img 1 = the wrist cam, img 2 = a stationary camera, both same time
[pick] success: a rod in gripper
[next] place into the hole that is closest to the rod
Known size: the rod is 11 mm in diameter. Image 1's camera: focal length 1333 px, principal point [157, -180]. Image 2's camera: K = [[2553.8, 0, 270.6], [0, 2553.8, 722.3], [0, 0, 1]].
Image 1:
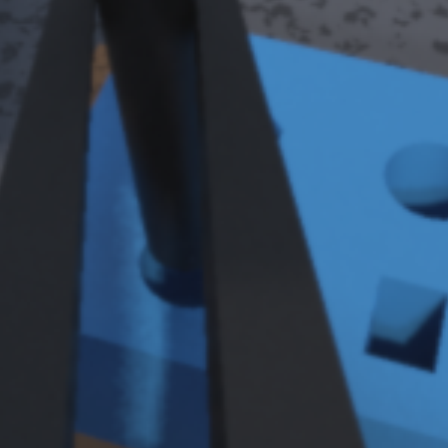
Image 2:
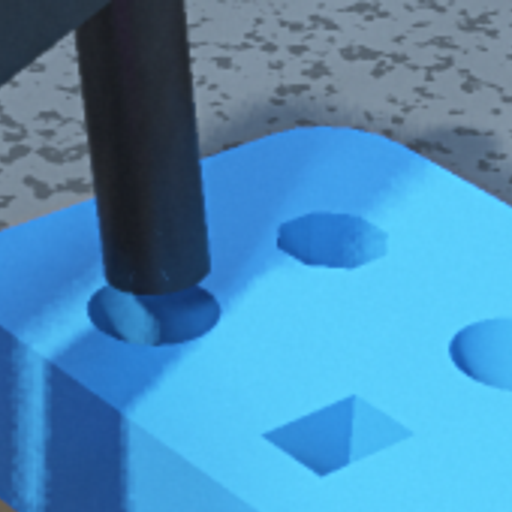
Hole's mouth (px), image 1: [191, 263]
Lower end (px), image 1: [187, 236]
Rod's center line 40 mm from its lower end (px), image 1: [146, 11]
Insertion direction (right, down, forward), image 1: [-0.01, 0.84, 0.55]
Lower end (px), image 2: [157, 270]
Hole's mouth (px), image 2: [153, 310]
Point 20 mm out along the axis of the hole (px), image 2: [157, 133]
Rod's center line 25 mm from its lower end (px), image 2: [131, 37]
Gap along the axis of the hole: 3.8 mm
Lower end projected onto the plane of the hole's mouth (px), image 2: [157, 302]
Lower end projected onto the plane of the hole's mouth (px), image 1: [187, 254]
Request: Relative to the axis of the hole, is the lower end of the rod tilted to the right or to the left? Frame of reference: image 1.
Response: Right
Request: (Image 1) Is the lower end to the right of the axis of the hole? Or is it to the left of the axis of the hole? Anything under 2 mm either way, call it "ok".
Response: ok
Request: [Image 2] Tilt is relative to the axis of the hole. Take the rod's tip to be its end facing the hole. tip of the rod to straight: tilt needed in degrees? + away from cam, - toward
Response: +4°
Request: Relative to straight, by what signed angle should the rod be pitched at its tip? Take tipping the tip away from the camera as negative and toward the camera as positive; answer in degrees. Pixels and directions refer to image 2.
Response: -4°
